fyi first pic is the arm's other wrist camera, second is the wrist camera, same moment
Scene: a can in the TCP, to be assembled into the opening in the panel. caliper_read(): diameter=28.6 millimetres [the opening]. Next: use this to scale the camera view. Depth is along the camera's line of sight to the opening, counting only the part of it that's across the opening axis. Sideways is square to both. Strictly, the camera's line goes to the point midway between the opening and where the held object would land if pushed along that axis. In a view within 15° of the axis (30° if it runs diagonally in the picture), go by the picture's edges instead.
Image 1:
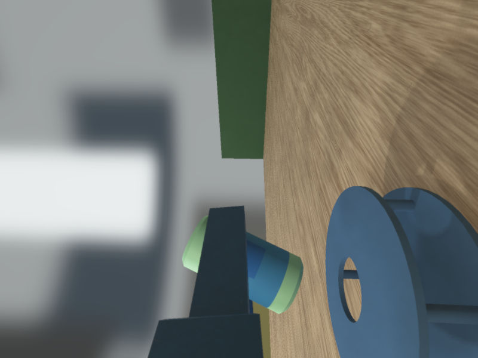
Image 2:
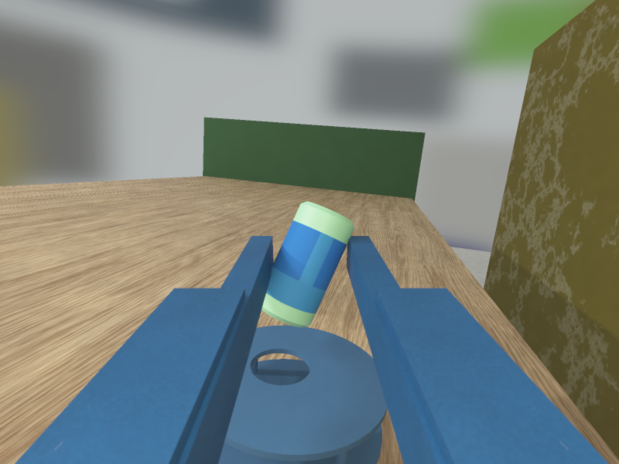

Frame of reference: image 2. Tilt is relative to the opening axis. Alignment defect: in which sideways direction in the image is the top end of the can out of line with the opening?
Right
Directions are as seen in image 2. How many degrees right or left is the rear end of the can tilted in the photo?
20° right.
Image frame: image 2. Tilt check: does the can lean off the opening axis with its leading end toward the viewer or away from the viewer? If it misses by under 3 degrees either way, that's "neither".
toward
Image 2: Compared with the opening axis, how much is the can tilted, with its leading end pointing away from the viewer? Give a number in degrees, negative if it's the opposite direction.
-12
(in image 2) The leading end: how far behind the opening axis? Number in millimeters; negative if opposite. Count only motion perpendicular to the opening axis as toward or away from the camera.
0.6
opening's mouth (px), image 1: (348, 287)
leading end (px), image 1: (292, 286)
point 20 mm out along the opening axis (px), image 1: (305, 285)
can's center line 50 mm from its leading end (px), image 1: (198, 240)
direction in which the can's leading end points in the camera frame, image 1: [0.91, 0.41, -0.10]
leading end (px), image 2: (282, 315)
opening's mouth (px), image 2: (280, 365)
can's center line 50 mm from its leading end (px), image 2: (327, 216)
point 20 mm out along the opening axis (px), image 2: (283, 327)
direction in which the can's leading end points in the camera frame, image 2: [-0.41, 0.91, -0.02]
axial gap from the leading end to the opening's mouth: 25.7 mm
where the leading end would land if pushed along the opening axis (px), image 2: (278, 364)
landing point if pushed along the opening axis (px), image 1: (347, 288)
